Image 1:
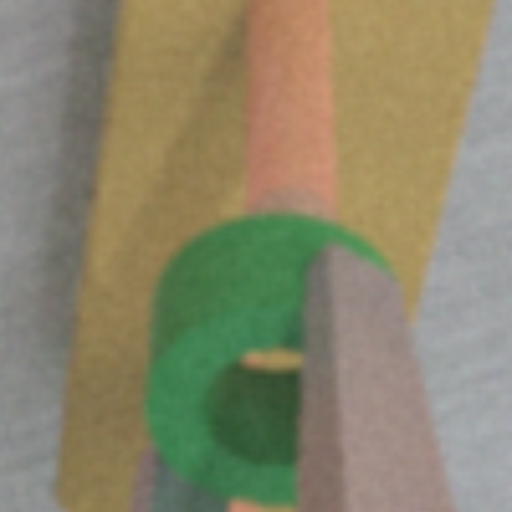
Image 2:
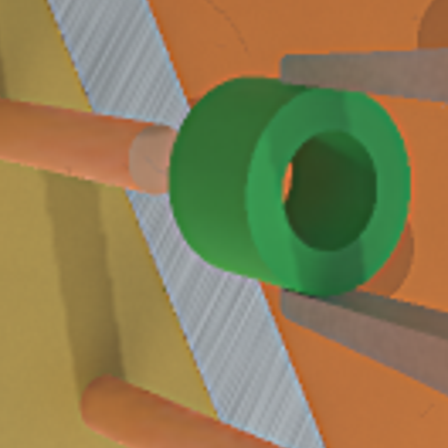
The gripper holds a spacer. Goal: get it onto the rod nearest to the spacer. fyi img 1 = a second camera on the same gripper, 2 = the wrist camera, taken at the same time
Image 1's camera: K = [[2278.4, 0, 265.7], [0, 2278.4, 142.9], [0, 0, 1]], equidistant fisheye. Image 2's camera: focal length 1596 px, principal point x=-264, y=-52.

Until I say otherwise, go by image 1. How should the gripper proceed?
It's lined up and straight, so guide it straight on.
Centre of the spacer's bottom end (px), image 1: x=277, y=312
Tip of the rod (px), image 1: x=291, y=224
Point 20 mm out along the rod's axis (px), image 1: x=293, y=392
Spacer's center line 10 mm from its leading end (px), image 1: x=277, y=400
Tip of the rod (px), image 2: x=157, y=159
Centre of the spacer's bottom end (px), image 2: x=246, y=174
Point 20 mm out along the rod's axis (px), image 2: x=294, y=186
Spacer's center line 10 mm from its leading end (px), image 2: x=322, y=189
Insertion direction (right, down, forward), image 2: [-0.38, 0.00, 0.93]
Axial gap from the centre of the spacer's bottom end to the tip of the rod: 11.9 mm
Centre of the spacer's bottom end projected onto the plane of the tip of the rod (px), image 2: x=168, y=159
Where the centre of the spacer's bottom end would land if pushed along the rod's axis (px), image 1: x=277, y=216

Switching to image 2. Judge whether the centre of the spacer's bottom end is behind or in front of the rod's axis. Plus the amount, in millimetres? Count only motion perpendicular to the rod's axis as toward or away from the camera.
1.3 mm behind

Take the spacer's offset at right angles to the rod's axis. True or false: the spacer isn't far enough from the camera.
False
